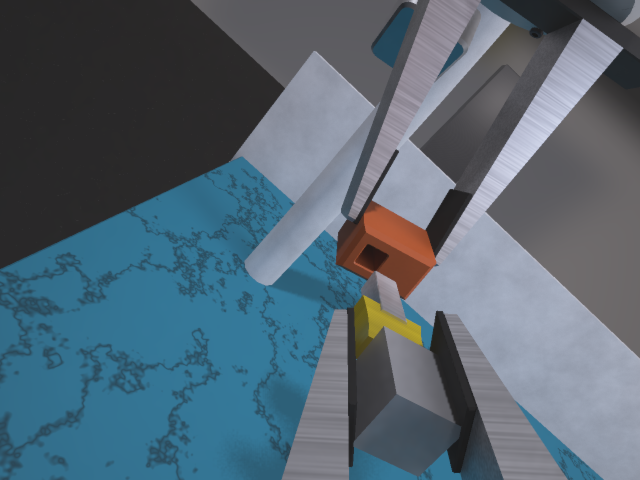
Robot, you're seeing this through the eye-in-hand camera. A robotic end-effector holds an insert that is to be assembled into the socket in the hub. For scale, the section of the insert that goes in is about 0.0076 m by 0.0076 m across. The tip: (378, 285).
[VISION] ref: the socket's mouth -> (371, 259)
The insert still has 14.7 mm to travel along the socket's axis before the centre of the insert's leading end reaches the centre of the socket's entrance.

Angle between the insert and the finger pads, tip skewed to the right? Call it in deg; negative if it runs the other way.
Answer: -1

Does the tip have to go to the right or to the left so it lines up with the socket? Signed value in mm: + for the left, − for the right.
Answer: 2

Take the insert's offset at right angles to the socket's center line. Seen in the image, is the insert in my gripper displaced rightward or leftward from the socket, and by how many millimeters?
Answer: Rightward, 2 mm

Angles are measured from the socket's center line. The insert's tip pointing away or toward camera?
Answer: away

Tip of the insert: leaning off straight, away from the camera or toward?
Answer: Away

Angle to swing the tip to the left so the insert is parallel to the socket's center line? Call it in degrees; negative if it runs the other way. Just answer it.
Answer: -3

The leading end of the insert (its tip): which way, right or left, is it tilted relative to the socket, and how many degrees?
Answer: Left, 3°

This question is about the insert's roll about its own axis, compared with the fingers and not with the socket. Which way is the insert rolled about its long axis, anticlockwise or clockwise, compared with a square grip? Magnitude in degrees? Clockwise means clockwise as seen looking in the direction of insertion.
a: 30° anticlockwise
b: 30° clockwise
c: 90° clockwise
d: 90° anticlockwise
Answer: b
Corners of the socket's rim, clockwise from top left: (367, 244), (388, 255), (374, 273), (354, 262)
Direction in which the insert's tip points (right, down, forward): [0.03, -0.40, 0.92]
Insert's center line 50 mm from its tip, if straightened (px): (391, 438)
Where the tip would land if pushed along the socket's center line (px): (376, 259)
